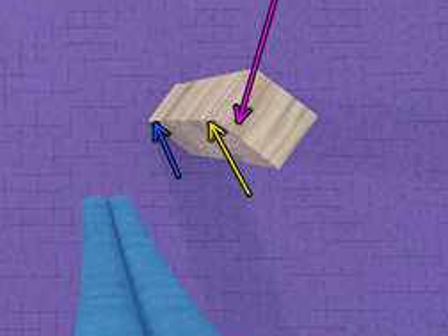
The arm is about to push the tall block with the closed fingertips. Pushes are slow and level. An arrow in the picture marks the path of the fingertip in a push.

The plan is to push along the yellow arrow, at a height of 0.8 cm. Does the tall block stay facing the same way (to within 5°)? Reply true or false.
false

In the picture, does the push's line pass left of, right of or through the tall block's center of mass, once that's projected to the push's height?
Right of it

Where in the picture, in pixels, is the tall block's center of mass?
(217, 118)

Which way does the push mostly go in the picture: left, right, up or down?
up

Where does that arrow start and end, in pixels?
From (249, 194) to (210, 123)
